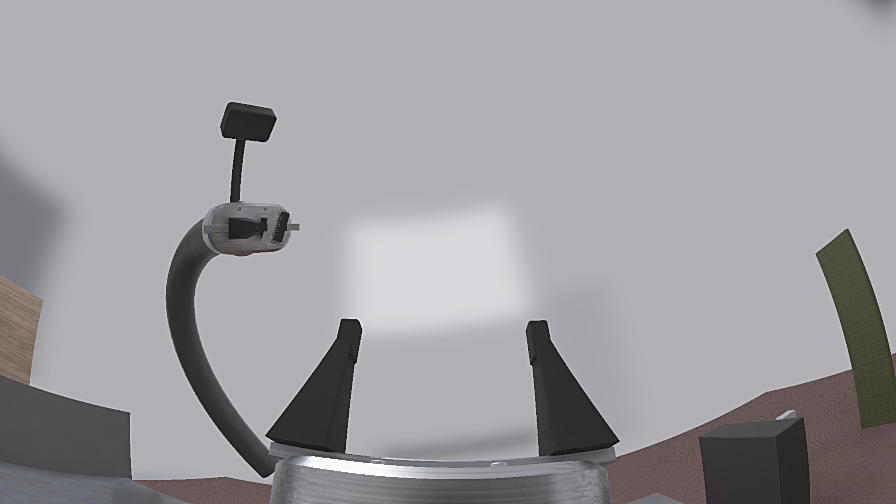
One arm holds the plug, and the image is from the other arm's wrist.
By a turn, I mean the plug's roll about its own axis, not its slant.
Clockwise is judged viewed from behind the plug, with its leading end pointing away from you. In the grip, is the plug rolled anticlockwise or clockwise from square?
anticlockwise
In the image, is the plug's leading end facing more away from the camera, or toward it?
toward
